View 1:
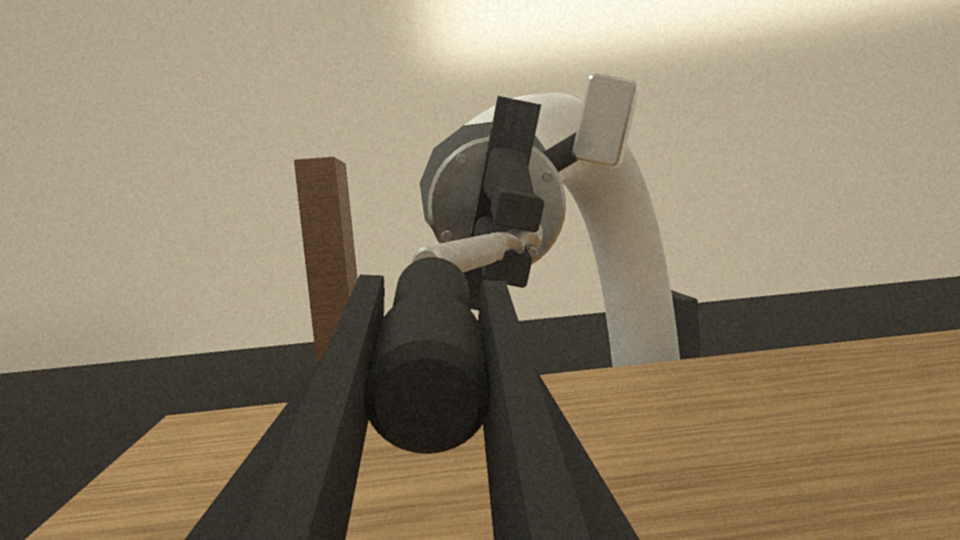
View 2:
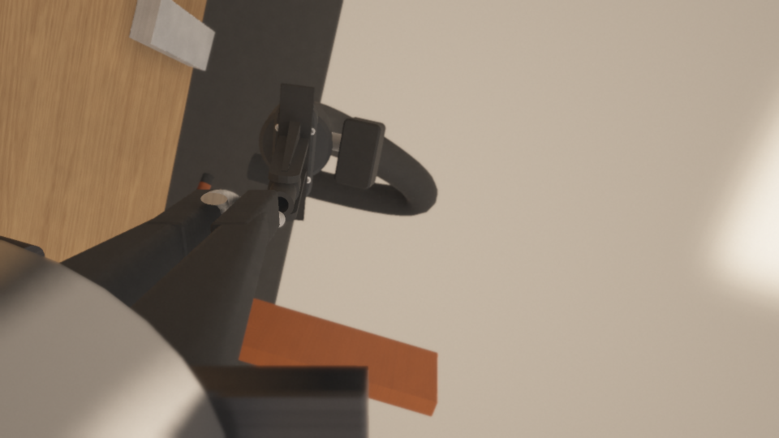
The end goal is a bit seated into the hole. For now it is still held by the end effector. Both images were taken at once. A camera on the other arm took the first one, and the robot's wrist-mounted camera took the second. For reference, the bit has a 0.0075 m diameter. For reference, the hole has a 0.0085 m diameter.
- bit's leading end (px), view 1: (426, 264)
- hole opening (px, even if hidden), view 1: (432, 291)
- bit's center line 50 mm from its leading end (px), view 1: (502, 245)
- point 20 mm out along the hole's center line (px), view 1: (433, 260)
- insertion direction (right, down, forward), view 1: [0.05, 0.30, -0.95]
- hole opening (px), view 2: (279, 205)
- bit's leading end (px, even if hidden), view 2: (277, 219)
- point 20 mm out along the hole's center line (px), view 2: (275, 219)
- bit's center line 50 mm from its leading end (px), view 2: (247, 209)
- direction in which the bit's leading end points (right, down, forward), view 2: [-0.02, 0.07, 1.00]
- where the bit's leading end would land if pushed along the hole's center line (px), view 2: (280, 207)
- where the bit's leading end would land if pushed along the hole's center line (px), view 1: (424, 289)
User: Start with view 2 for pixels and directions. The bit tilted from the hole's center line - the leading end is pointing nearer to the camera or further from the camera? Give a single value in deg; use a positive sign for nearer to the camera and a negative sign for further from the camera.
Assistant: -22
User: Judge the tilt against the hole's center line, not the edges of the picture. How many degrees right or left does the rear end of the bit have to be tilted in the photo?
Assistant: 12° right.
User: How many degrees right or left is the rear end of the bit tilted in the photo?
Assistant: 12° left.
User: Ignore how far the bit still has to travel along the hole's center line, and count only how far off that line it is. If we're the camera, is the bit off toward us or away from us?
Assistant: away from us
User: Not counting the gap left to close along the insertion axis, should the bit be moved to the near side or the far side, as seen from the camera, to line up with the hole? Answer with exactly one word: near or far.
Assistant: near
